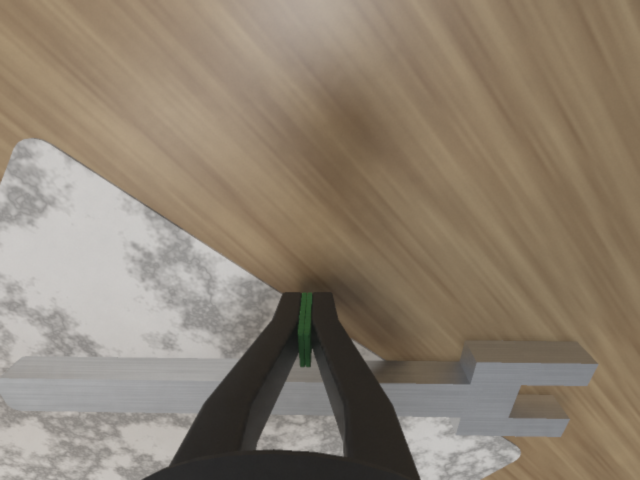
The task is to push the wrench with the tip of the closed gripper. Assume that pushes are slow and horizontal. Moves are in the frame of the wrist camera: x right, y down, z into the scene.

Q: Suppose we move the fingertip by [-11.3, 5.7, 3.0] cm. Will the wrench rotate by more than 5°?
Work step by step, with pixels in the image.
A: The push goes from [307, 307] to [94, 404].
In the image, it goes mostly left.
The center of mass is at [313, 387].
The push's line passes above the center of mass.
Pushing left, above the center of mass, turns it counterclockwise.
Answer: Yes

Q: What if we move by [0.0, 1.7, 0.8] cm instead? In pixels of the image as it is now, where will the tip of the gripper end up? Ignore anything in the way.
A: [308, 341]
